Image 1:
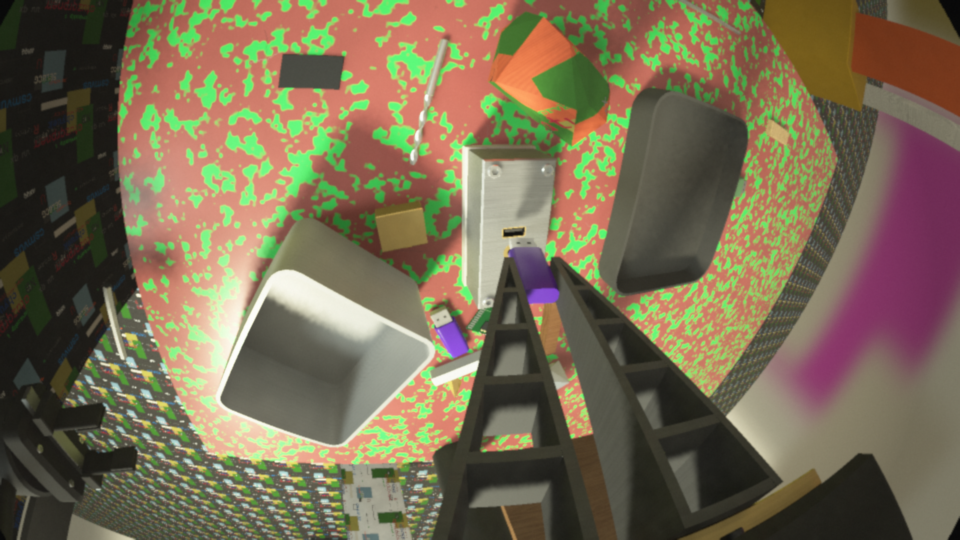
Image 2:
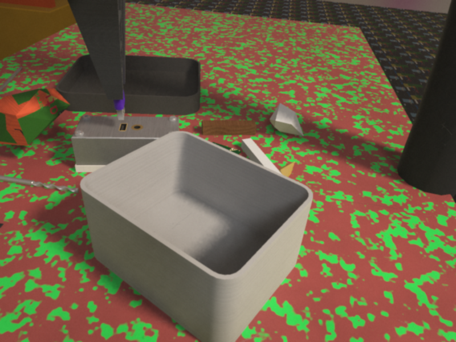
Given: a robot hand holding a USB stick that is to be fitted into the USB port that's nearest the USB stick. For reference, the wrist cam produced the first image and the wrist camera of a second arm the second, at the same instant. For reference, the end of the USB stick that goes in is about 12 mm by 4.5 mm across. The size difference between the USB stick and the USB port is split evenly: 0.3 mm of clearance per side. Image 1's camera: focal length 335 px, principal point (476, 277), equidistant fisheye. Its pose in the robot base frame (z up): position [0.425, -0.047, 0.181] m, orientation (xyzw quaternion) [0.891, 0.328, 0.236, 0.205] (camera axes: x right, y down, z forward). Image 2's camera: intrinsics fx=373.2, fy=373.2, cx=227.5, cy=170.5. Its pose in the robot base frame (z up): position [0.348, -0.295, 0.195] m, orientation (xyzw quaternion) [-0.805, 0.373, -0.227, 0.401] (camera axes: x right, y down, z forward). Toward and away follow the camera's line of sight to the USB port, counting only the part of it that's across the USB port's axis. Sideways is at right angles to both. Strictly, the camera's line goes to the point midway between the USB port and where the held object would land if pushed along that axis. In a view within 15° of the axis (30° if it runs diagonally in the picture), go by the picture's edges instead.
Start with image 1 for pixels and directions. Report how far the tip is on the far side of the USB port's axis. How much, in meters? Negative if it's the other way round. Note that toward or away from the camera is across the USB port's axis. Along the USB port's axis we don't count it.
-0.0006
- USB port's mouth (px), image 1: (513, 232)
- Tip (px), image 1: (521, 241)
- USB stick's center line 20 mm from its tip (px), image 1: (528, 262)
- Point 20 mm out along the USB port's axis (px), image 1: (529, 249)
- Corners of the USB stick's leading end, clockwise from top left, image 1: (509, 237), (533, 237), (532, 245), (509, 246)
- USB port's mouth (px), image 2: (123, 127)
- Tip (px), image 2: (121, 115)
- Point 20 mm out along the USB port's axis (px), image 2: (121, 106)
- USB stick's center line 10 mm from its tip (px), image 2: (120, 106)
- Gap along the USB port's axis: 0.0117 m
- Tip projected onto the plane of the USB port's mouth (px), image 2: (122, 127)
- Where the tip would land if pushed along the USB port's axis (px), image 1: (512, 232)
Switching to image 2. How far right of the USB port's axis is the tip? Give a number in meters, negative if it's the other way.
-0.0003
